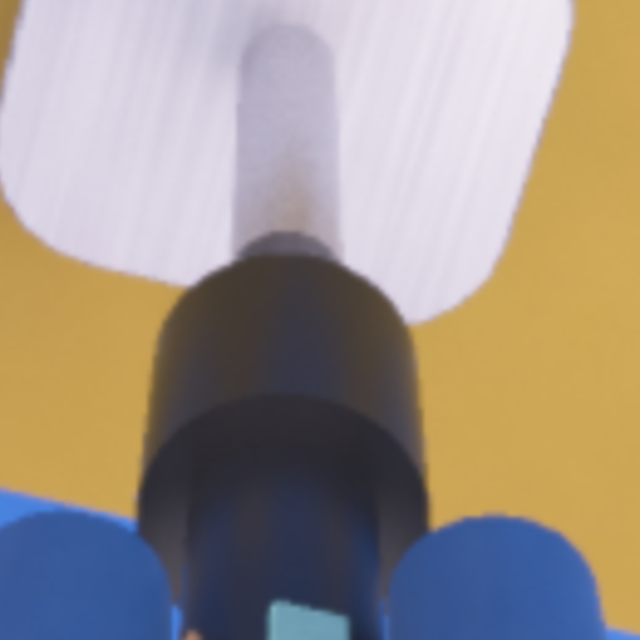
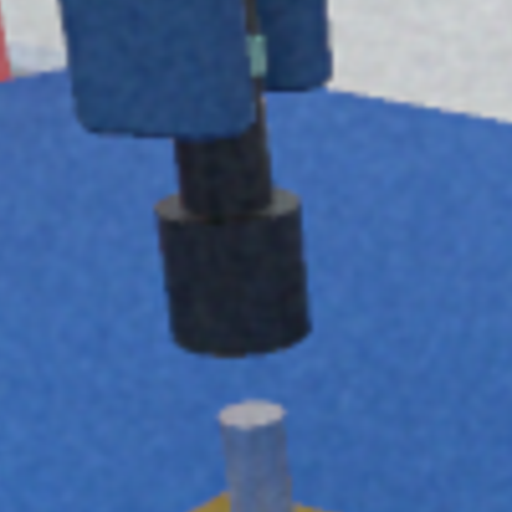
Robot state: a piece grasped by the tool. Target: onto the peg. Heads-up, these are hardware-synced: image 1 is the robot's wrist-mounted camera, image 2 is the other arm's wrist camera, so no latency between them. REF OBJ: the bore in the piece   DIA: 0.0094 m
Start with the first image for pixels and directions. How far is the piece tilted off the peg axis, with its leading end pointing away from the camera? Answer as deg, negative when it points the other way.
0
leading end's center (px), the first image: [285, 368]
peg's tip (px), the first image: [286, 283]
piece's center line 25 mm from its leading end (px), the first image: [281, 608]
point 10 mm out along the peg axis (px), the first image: [285, 359]
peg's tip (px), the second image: [251, 414]
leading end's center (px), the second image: [241, 334]
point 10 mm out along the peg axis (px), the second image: [242, 342]
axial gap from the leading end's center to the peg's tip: 1.11 cm
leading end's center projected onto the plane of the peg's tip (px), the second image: [251, 414]
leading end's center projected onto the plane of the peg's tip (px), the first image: [285, 283]
